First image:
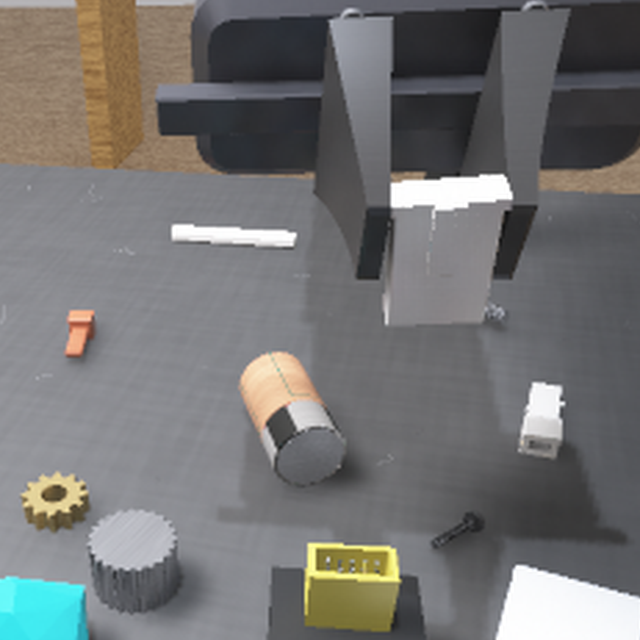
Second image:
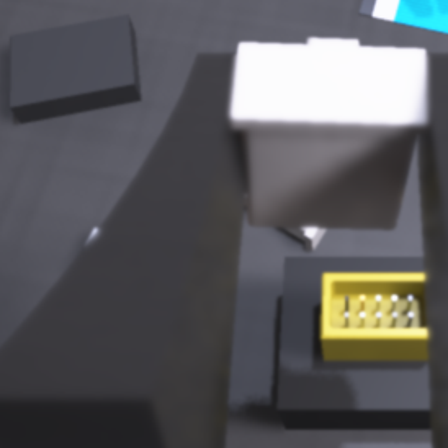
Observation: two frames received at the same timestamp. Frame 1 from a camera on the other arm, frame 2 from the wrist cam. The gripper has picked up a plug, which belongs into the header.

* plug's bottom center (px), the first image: (432, 312)
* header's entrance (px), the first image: (353, 561)
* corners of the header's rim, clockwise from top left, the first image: (315, 546), (390, 550), (393, 576), (315, 571)
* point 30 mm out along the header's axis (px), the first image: (368, 465)
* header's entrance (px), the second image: (378, 304)
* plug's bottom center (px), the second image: (323, 196)
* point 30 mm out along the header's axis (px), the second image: (383, 252)
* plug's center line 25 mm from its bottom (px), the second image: (332, 82)
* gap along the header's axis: 65.3 mm
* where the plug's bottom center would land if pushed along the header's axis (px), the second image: (333, 330)
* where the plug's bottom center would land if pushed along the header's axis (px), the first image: (387, 550)
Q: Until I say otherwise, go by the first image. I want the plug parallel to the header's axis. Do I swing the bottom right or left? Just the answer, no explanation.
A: left
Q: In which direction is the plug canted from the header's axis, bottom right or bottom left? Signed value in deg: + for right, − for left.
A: 3
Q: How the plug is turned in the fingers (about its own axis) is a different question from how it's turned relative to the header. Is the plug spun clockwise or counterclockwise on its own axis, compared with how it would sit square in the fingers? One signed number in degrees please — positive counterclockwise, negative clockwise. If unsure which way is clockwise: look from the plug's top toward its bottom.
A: 0
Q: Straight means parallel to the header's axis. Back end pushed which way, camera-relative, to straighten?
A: Away from the camera.
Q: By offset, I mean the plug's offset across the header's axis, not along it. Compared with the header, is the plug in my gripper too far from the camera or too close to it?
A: It's too far from the camera.
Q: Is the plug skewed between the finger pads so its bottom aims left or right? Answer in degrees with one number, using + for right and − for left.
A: 4
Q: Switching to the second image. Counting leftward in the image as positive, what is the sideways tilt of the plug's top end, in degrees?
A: -4°
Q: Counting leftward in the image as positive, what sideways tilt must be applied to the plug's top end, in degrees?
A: 4°
